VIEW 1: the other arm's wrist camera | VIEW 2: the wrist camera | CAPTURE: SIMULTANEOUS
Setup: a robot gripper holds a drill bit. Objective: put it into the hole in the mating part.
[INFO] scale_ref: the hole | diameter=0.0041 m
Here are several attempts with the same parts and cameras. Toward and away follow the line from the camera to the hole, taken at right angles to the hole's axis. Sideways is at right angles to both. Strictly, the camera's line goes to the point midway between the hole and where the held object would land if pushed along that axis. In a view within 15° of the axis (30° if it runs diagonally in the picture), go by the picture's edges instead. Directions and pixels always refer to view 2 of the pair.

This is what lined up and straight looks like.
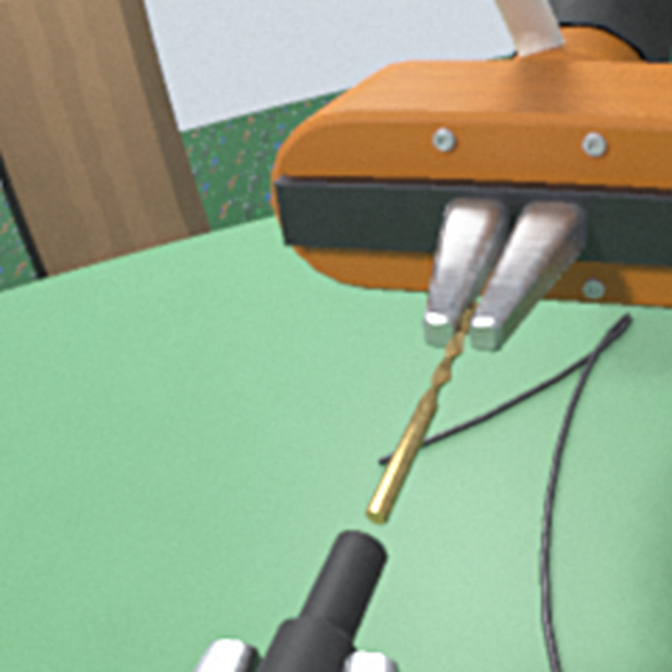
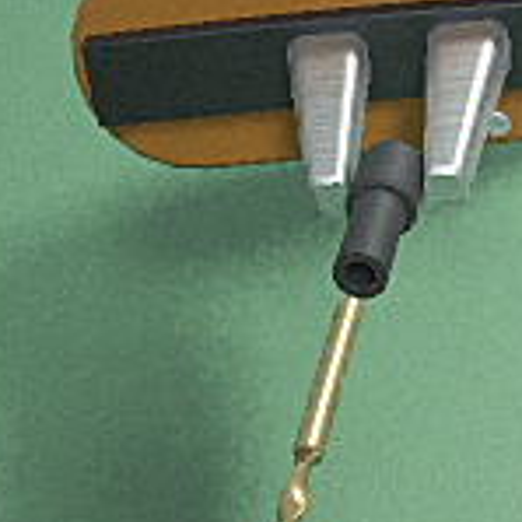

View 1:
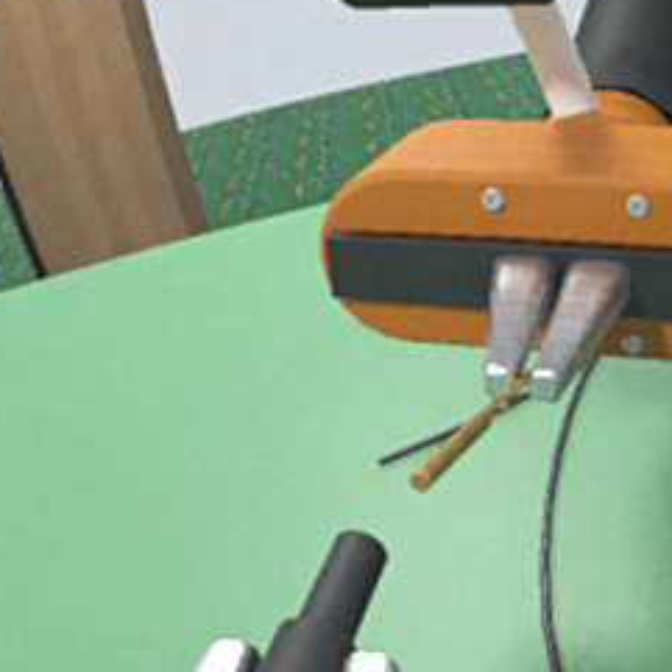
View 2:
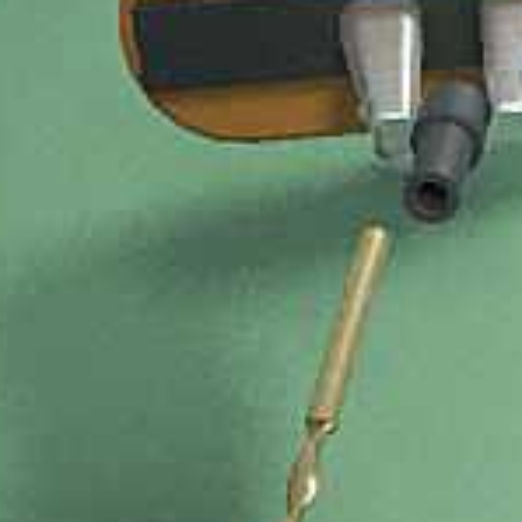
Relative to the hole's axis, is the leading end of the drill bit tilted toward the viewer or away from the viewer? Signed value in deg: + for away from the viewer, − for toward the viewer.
-19
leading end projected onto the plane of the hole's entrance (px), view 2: (394, 186)
